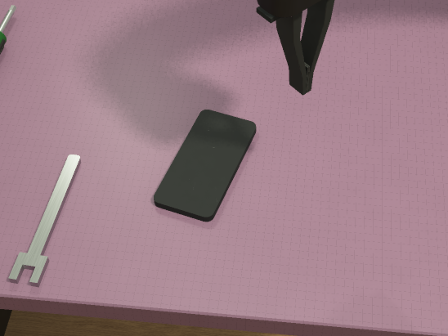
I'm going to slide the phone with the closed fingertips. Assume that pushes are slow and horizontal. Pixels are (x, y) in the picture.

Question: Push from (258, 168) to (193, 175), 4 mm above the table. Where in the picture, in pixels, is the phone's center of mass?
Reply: (206, 162)

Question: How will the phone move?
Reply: It slides, and turns clockwise by about 30° (seen from above).
